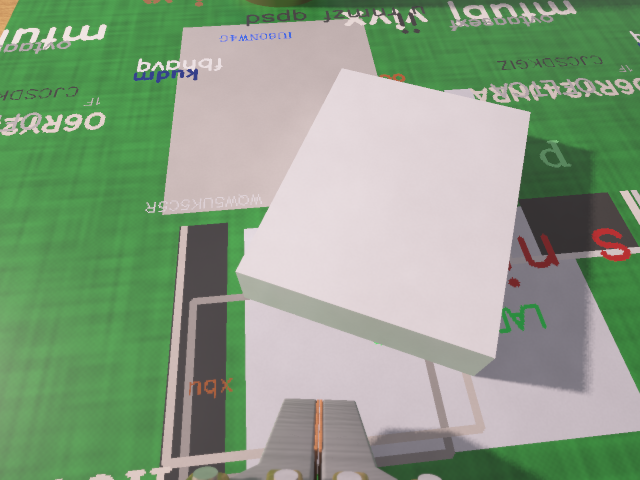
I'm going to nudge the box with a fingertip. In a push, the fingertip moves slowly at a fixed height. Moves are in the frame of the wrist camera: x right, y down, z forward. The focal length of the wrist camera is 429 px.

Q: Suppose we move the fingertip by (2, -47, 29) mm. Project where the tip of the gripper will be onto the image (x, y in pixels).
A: (325, 265)

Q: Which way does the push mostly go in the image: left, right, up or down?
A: up

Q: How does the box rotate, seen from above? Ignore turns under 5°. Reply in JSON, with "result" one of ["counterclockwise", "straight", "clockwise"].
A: {"result": "clockwise"}

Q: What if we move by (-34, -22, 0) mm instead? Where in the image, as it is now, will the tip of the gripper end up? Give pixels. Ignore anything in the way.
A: (205, 353)

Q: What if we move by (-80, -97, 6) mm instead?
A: (62, 110)

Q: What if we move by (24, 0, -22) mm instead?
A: (415, 466)

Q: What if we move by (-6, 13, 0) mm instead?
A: (299, 470)

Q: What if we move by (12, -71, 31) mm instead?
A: (352, 200)
